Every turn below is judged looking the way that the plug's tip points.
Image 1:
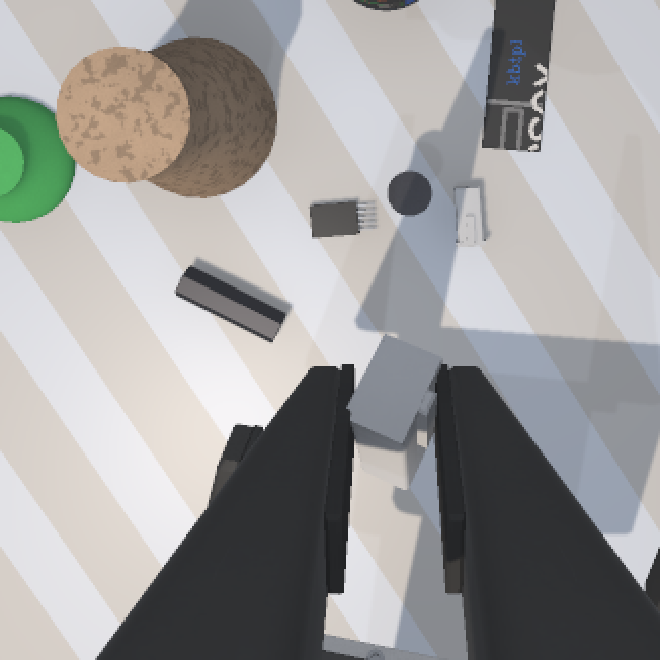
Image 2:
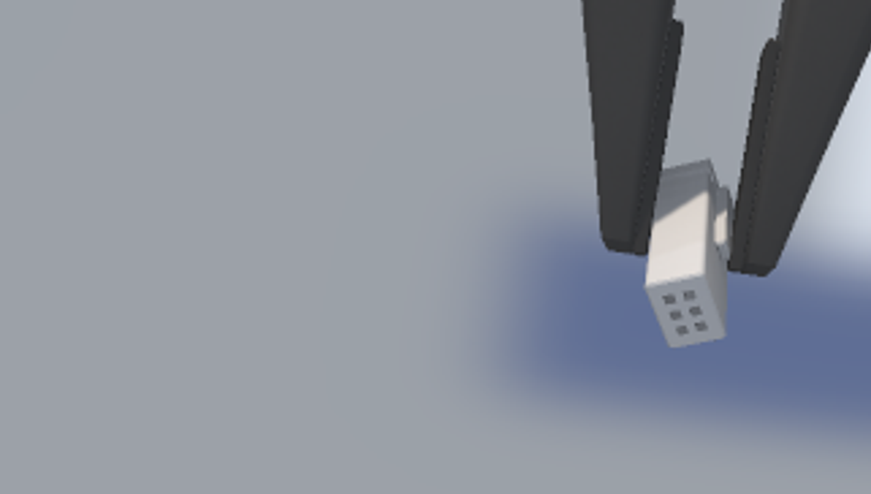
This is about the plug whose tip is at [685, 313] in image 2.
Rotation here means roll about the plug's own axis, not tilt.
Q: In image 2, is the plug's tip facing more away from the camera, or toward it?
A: Toward
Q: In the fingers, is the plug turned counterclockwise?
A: No
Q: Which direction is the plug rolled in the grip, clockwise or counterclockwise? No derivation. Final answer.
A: Clockwise
